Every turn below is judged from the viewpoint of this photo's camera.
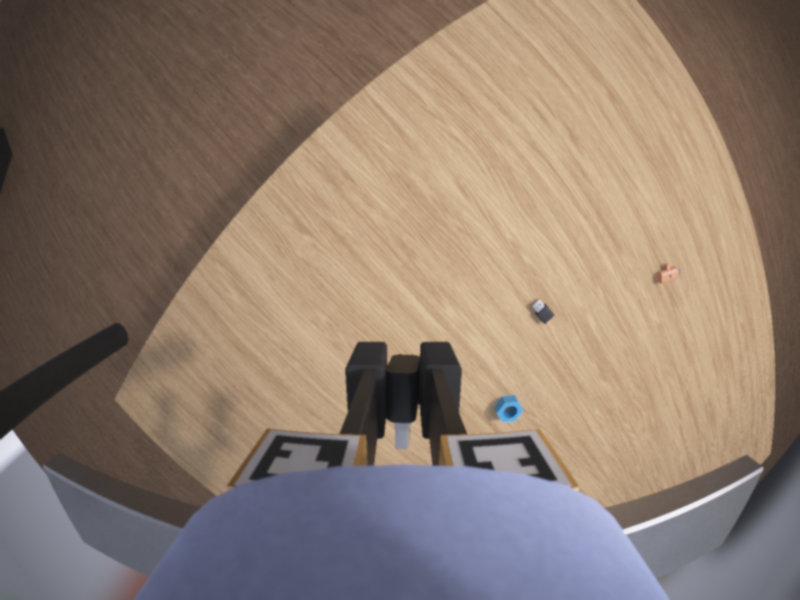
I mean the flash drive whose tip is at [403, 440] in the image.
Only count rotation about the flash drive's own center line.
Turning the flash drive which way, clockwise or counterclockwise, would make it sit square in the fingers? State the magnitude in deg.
6.3 degrees counterclockwise

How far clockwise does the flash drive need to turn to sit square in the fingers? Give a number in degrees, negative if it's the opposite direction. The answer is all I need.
-6.3
